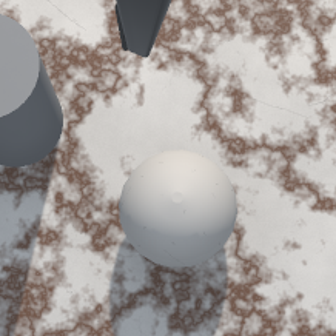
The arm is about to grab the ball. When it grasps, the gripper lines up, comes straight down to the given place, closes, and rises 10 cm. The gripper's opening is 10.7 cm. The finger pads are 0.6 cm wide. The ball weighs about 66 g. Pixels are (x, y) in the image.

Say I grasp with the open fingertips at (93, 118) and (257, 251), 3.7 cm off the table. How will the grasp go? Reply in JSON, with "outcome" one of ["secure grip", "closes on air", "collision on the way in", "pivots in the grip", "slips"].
{"outcome": "secure grip"}
